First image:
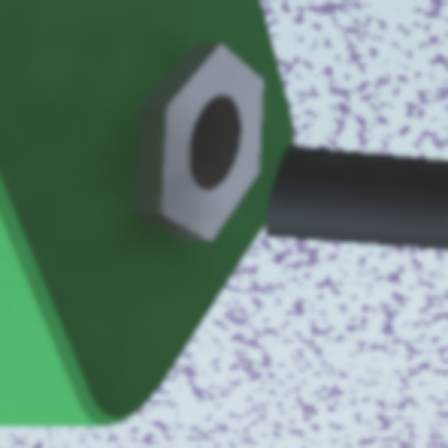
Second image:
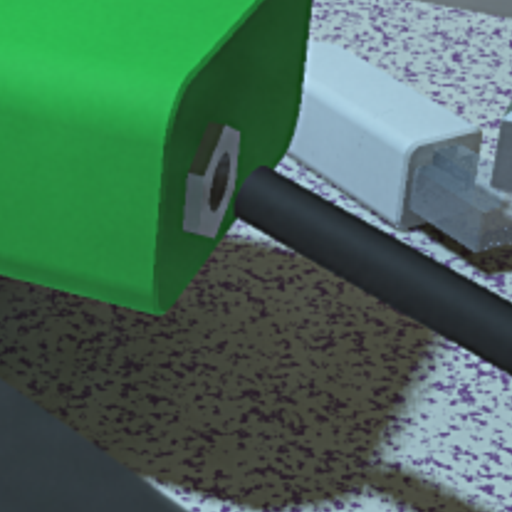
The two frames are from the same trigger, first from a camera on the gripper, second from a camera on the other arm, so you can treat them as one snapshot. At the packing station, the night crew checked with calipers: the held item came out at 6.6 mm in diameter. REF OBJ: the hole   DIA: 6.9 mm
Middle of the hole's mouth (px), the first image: (216, 141)
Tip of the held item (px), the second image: (251, 191)

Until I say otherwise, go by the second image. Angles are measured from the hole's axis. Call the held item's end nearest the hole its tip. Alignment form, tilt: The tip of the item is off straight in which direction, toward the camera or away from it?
The tip is off straight by 9.5° away from the camera.

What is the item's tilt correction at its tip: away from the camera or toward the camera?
The tip needs 9.5° toward the camera.
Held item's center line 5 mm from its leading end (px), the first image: (351, 196)
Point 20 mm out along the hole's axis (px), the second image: (395, 223)
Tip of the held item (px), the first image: (278, 190)
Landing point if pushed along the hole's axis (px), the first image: (216, 190)
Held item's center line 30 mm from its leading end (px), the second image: (490, 327)

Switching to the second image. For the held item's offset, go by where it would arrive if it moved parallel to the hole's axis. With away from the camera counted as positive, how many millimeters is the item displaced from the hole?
-4 mm

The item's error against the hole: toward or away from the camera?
Toward
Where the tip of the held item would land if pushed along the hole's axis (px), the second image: (211, 182)
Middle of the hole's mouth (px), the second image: (219, 182)

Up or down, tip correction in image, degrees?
Down 15.4°

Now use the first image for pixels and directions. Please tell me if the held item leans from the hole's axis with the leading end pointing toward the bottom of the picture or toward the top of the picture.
Up

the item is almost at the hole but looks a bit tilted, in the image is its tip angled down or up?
its tip is angled up.

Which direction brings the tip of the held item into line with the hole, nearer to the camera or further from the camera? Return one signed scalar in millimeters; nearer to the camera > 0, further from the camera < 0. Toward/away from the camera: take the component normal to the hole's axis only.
1

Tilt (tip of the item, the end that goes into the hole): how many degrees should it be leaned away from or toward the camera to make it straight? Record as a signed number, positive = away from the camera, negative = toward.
17.3°

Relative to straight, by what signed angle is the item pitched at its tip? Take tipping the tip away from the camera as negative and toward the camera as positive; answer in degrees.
+17.3°
